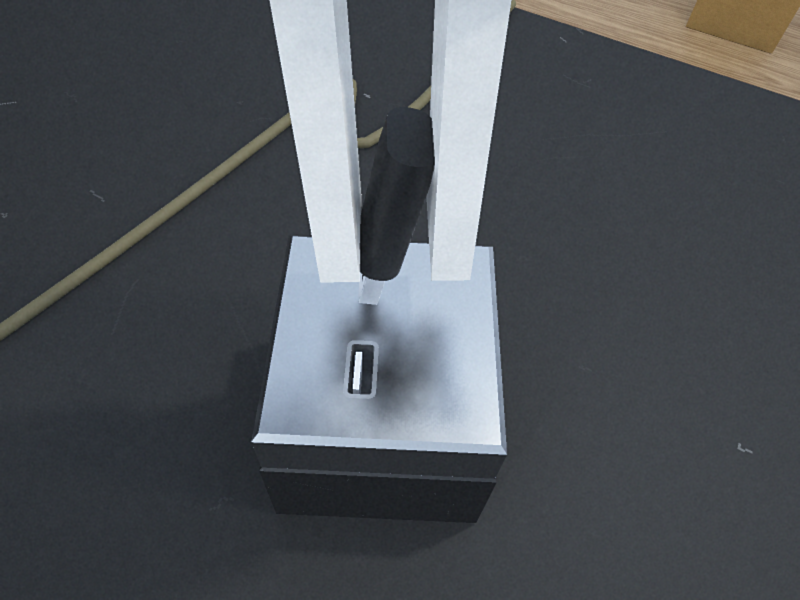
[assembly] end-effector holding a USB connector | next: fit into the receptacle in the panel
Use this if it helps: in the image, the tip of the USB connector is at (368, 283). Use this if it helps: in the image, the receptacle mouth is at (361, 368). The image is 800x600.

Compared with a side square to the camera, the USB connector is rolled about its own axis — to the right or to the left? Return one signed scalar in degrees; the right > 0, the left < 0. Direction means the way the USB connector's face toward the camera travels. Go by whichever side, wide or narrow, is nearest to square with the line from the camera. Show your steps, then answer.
Across its tip, its midline runs from (358, 282) to (377, 284)
Square to the camera, that would run from (359, 280) to (377, 286)
So it's rolled about 12° to the right
So: 12
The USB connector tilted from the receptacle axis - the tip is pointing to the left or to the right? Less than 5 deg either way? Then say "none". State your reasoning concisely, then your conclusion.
Tip at (368, 283)
30 mm back along its center line: (394, 193)
If it were straight, that would be at (368, 191)
The difference has a component of 26.2 px to the right
At about 5.11 px/mm, that's 26.2 / 5.11 = 5.1 mm
Its top leans asin(5.1 / 30) = 10° that way, so its tip points to the left
So: Left
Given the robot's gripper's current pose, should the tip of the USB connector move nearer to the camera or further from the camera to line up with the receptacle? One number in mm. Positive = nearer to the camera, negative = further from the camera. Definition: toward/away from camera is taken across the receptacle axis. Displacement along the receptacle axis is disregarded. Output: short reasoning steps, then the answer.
Tip at (368, 283), receptacle at (361, 368)
Gap along the axis ≈ 6.9 mm
Pushed straight in, it lands at (368, 300)
Its miss has a component of 68.1 px further from the camera
Scale that way ≈ 3.61 px/mm
Offset = 68.1 / 3.61 = 18.9 mm
So: 18.9
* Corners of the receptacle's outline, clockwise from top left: (351, 343), (374, 345), (371, 394), (347, 393)
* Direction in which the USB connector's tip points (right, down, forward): [-0.21, 0.56, 0.80]
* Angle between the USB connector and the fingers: 13 deg
